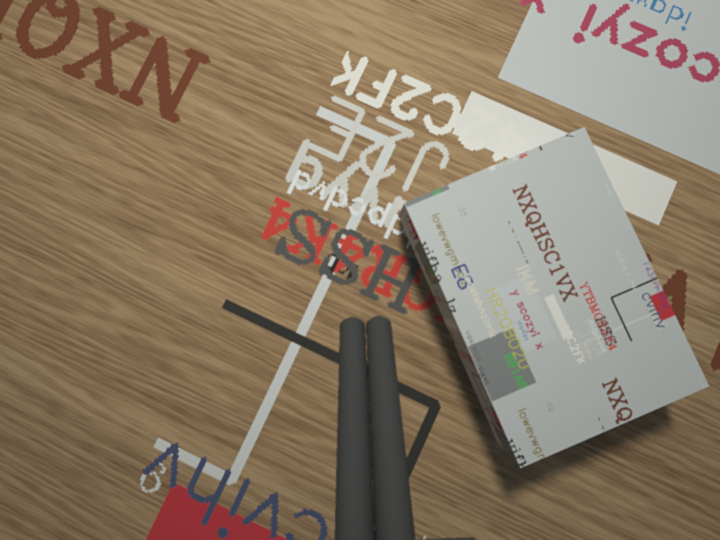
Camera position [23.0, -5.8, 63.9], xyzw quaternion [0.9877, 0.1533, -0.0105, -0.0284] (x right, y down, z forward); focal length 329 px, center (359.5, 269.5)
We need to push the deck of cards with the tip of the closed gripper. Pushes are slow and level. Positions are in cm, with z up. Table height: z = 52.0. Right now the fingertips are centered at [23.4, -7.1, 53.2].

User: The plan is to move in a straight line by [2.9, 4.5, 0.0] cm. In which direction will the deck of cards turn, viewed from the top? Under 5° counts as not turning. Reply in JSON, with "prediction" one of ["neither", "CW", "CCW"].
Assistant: {"prediction": "CW"}

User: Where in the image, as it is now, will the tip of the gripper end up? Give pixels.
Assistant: [490, 225]
